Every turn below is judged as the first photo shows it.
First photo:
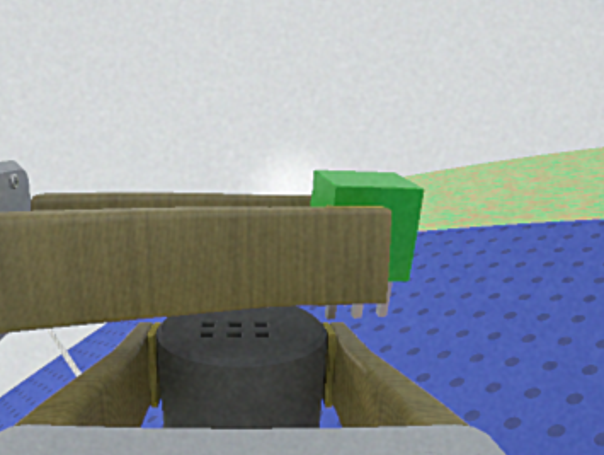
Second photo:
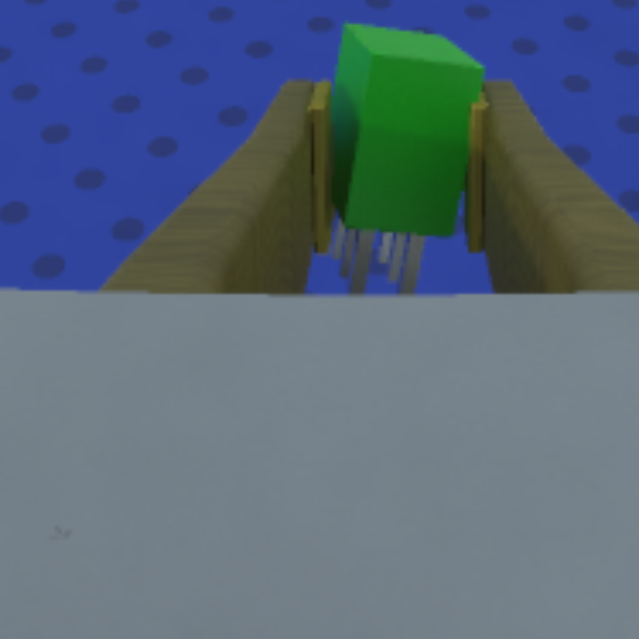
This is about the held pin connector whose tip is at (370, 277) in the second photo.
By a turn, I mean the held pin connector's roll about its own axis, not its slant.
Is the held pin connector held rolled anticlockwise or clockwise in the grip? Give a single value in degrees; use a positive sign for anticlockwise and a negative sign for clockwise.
12
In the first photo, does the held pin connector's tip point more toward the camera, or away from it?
away
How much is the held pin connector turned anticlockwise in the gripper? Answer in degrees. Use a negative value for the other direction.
12
